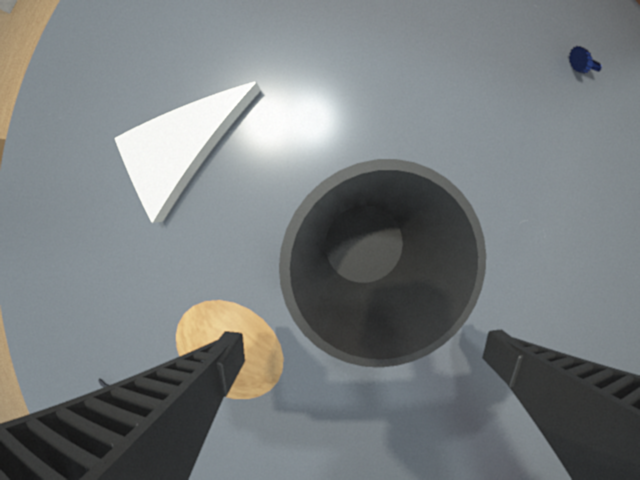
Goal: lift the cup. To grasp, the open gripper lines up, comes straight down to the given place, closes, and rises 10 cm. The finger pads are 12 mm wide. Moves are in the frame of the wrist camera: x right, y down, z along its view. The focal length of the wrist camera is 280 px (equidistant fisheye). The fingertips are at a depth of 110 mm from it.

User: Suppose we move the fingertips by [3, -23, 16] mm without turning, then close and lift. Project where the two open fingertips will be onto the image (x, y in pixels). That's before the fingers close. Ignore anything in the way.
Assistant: [256, 290] and [476, 291]

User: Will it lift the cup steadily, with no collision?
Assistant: Yes.

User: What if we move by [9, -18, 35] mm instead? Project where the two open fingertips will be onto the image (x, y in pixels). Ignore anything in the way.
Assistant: [276, 293] and [468, 294]

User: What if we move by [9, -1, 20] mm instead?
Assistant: [271, 332] and [478, 329]

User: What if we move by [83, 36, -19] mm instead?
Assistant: [437, 434] and [594, 387]

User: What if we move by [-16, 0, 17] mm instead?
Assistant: [223, 333] and [441, 337]

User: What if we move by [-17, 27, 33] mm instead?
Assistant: [233, 366] and [422, 370]

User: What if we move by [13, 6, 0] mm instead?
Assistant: [273, 362] and [502, 353]

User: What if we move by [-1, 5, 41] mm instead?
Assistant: [262, 329] and [447, 329]

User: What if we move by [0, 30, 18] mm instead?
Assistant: [257, 386] and [460, 383]
